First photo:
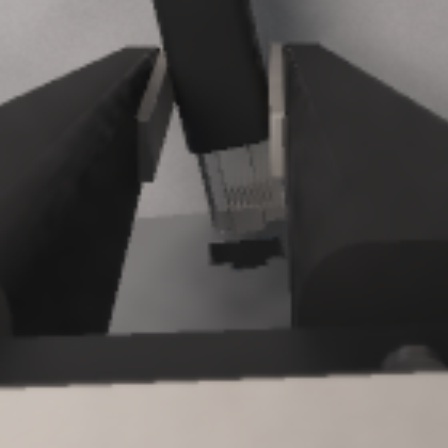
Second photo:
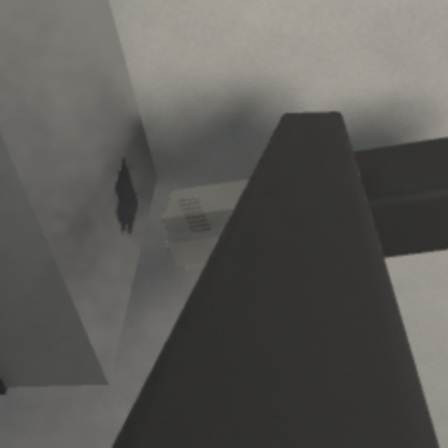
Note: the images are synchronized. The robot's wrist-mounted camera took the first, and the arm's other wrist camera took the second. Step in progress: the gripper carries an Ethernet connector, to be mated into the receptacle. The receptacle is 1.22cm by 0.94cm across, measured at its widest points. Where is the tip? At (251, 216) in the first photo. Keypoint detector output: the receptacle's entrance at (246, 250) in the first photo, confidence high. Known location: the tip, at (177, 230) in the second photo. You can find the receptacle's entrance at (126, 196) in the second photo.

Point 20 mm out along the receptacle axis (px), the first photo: (244, 140)
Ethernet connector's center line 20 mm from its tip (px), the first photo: (225, 103)
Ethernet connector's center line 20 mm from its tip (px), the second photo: (295, 214)
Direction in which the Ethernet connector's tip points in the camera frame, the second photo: [-0.97, 0.17, 0.15]
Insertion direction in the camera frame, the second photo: [-1.00, 0.03, 0.02]
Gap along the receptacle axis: 10.0 mm
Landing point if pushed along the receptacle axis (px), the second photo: (117, 232)
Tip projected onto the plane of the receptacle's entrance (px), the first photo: (252, 273)
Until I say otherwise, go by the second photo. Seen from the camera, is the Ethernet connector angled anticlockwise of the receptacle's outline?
No
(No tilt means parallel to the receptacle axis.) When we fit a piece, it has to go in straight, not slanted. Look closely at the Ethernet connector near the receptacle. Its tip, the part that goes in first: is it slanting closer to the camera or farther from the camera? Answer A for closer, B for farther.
B
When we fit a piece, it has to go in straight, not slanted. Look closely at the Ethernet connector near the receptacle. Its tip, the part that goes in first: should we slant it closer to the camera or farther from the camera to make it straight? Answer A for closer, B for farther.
A
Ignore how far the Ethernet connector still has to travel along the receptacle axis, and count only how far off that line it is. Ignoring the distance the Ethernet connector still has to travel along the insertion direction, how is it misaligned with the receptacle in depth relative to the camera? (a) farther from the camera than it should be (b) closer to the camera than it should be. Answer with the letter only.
b
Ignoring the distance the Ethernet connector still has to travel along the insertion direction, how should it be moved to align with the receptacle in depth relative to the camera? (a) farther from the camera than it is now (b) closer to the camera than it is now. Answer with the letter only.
a
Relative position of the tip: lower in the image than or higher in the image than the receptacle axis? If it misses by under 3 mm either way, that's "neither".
Lower
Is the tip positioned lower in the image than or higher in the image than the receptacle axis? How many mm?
6.0 mm lower
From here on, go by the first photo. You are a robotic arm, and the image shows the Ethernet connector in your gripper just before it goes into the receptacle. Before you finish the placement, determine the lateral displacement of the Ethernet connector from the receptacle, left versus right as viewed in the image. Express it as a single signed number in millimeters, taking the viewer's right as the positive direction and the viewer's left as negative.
+0.8 mm
